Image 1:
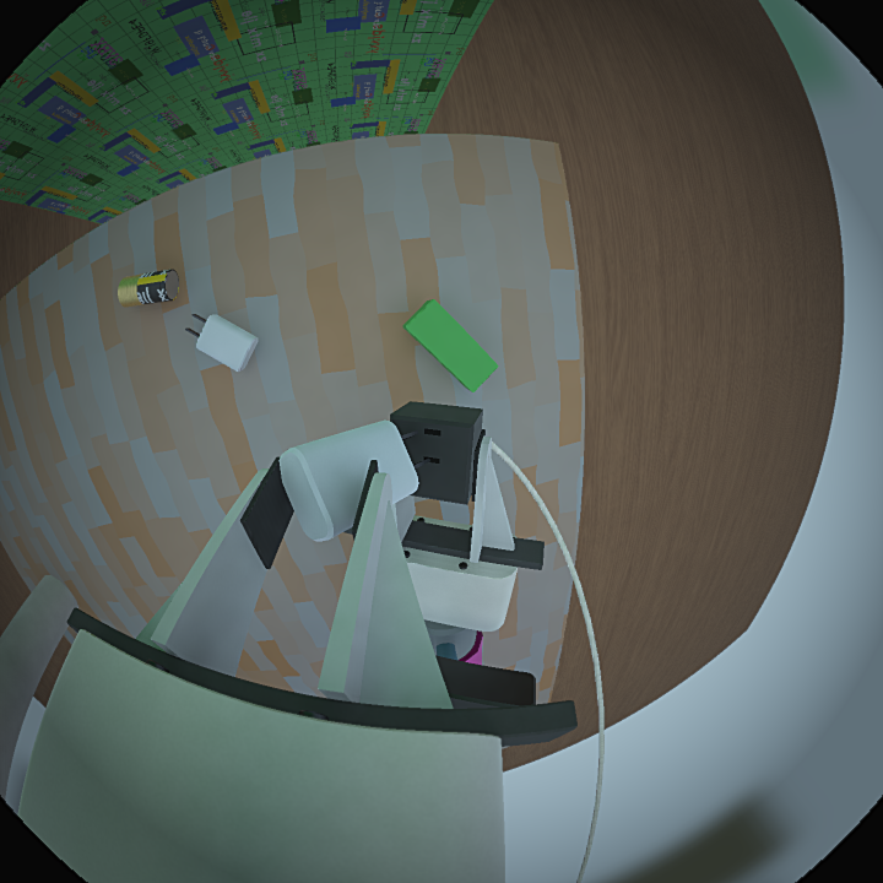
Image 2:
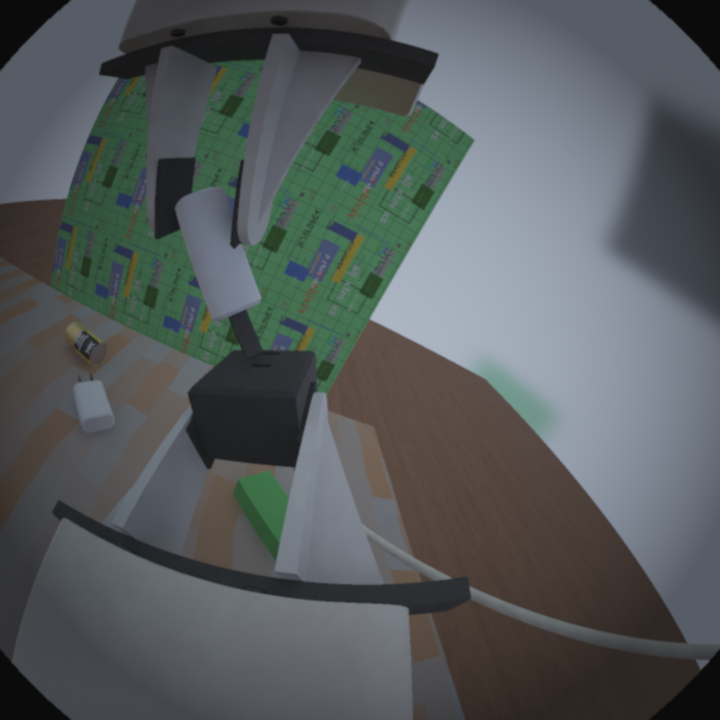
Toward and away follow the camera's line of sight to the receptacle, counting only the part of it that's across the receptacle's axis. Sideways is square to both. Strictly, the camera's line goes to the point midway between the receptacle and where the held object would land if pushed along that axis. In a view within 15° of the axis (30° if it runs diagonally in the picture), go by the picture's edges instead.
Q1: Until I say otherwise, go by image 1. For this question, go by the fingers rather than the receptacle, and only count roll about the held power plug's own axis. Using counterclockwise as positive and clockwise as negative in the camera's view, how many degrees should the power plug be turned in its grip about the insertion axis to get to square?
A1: -29°
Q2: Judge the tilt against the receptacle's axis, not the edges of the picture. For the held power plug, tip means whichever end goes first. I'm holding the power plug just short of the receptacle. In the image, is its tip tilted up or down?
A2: Down
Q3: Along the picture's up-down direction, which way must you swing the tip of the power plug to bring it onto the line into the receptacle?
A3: Upward
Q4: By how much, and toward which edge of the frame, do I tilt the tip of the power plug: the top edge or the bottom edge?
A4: 2° toward the top edge
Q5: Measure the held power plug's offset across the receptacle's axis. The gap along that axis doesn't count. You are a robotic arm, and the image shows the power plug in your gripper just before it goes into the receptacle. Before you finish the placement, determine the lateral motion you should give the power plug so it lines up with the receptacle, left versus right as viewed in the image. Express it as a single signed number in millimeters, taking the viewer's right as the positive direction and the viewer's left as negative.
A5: +4.9 mm
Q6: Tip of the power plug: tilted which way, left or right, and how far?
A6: 19° to the right
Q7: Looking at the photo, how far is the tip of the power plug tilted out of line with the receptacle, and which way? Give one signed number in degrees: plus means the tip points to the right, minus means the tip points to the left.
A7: 19°
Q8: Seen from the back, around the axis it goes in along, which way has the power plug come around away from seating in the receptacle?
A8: Counterclockwise
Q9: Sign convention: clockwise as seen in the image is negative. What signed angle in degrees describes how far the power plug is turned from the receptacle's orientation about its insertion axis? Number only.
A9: 32
